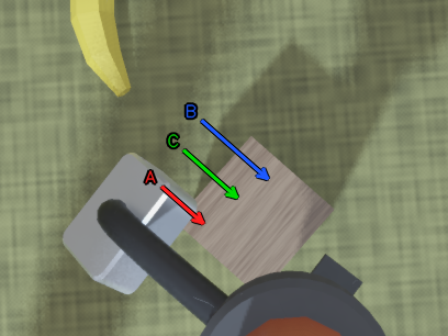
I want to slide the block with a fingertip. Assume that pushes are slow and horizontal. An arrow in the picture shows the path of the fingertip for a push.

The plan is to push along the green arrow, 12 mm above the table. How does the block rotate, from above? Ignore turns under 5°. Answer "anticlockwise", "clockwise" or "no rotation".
no rotation
